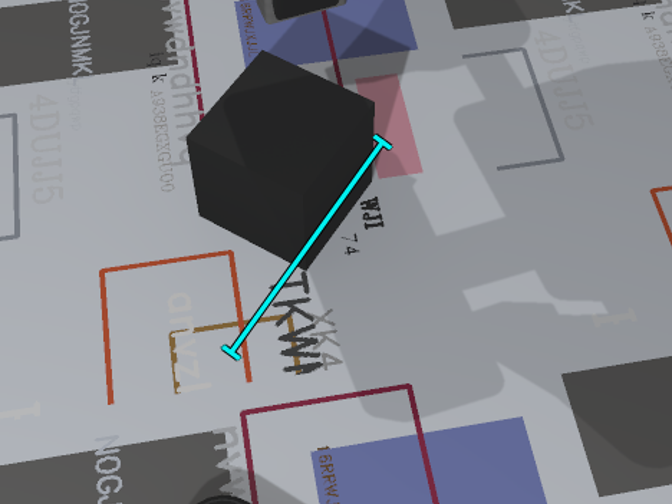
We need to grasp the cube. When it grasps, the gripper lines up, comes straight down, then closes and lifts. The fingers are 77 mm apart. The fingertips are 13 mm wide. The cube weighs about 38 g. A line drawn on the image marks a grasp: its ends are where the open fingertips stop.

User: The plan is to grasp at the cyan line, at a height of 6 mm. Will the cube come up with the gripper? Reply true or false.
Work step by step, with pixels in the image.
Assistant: Open fingertips: (231, 352) and (382, 142)
Way in: clear.
The fingers overlap it by 29 mm from their tips.
Width at the pads: 34 mm
Once gripped, the pads press on it head-on.
Weight: about 38 g
Center of mass: (284, 160), 16 mm horizontally from the middle of where it's gripped
The pads can hold that.
Answer: true
